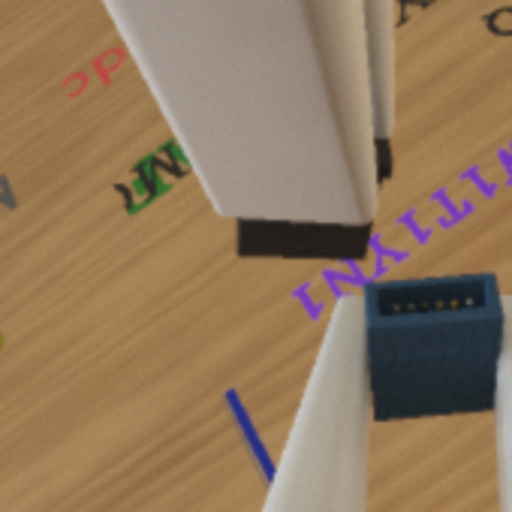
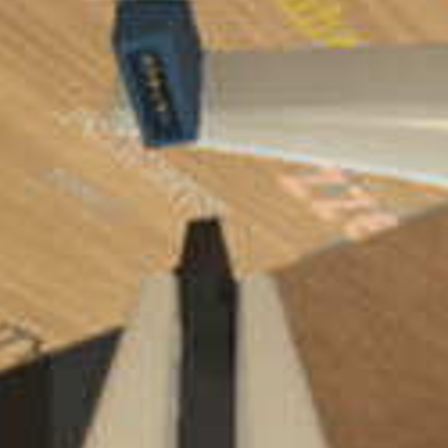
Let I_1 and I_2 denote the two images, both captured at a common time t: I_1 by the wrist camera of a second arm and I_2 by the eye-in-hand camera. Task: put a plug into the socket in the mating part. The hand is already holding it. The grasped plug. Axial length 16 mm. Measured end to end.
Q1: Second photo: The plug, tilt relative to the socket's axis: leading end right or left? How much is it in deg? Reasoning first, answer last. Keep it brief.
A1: Leading end at [215, 262]
10 mm back along its center line: [208, 302]
If it were straight, that would be at [213, 313]
The difference has a component of 5.8 px left
At about 7.55 px/mm, that's 5.8 / 7.55 = 0.8 mm
Its rear end leans asin(0.8 / 10) = 5° that way, so its leading end points right
So: right, 5 degrees
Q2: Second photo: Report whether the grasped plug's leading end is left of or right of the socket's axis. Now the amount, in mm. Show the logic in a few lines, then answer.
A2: Leading end at [215, 262], socket at [155, 95]
Gap along the axis ≈ 18.3 mm
Pushed straight in, it lands at [218, 180]
Its miss has a component of 67.5 px right
Scale that way ≈ 6.94 px/mm
Offset = 67.5 / 6.94 = 9.7 mm
So: right, 9.7 mm
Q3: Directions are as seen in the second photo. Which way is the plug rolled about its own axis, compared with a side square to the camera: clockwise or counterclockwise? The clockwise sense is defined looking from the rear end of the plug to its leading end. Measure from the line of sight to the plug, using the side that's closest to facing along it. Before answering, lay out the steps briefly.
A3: Across its leading end, its midline runs from [199, 265] to [231, 260]
Square to the camera, that would run from [199, 260] to [231, 265]
So it's rolled about 21° counterclockwise
So: counterclockwise
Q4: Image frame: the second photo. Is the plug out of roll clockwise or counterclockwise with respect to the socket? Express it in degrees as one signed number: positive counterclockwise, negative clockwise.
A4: 1
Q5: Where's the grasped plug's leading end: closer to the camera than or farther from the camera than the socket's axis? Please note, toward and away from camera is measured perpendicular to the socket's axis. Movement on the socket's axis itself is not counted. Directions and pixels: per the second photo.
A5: farther
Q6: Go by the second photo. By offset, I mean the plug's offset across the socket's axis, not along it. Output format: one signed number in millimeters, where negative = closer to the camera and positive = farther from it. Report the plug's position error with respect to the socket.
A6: 14.1
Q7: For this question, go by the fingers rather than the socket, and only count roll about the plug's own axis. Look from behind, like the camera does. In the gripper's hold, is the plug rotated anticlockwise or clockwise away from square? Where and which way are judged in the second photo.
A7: It's rotated anticlockwise by 14 degrees.
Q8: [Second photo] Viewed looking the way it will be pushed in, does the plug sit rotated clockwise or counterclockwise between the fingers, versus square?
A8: counterclockwise
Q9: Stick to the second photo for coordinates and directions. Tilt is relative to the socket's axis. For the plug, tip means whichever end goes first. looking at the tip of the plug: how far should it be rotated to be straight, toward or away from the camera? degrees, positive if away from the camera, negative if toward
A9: -10°
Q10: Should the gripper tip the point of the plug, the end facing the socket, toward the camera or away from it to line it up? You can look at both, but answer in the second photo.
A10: Toward the camera
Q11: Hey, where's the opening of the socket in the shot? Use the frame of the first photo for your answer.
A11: [432, 297]
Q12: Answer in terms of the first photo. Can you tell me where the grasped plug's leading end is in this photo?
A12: [301, 246]
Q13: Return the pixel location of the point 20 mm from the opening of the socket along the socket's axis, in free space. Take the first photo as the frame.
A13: [433, 193]
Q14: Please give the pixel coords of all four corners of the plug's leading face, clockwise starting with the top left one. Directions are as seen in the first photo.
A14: [235, 230], [362, 235], [365, 262], [236, 258]
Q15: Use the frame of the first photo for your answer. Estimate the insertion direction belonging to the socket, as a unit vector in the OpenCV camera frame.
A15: [-0.02, 0.58, 0.81]
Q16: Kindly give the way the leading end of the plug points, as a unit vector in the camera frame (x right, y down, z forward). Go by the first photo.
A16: [-0.21, 0.61, 0.77]
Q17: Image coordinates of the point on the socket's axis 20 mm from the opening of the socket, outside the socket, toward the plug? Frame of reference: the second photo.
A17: [147, 185]
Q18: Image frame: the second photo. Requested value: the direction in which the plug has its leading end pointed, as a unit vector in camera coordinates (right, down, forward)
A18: [0.06, -0.58, 0.81]
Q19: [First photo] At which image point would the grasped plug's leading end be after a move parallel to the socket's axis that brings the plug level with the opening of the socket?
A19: [314, 339]
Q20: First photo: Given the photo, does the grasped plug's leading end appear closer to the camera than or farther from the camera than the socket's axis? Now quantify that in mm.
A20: closer, 5.8 mm
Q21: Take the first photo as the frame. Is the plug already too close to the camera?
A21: Yes
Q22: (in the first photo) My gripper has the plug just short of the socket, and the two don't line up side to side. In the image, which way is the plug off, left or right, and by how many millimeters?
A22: Left, 16.2 mm
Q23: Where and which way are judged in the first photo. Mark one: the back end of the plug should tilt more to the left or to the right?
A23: left
